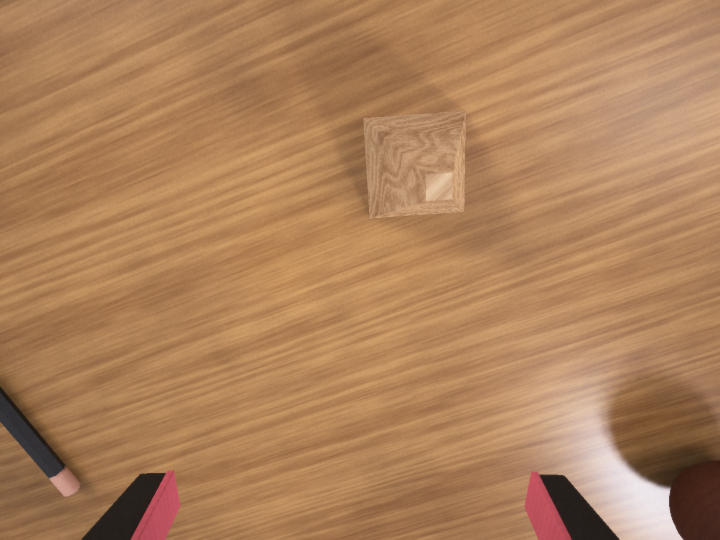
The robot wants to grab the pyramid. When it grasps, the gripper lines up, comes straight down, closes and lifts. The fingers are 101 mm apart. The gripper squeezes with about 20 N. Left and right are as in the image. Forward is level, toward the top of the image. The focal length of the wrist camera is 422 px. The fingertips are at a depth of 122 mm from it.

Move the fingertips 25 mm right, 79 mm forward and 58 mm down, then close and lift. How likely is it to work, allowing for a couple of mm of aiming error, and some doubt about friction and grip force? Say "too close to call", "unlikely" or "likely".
likely
